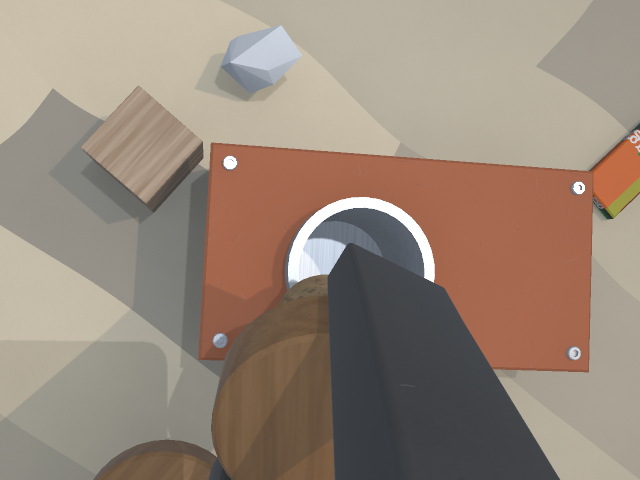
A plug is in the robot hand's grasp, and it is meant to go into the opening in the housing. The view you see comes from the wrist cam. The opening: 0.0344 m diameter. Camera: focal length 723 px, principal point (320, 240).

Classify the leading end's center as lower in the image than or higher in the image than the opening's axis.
lower

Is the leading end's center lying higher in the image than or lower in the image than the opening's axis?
lower

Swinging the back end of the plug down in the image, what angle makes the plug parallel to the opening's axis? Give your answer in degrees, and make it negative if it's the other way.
-28

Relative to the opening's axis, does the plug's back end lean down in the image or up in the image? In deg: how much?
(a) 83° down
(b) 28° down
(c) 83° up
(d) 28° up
b

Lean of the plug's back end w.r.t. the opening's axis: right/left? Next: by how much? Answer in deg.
left, 8°

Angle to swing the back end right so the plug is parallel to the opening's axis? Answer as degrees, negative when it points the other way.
8
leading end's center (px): (326, 318)
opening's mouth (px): (362, 271)
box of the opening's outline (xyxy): [299, 207, 424, 335]
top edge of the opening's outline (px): (362, 207)
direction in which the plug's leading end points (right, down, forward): [0.00, -0.42, 0.91]

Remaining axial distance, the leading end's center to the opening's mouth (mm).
Unclear from nearly end-on: roughly 0 to 12 mm. A look from the side would help.
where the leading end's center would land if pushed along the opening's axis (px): (322, 317)
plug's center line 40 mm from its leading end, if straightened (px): (358, 329)
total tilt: 29°
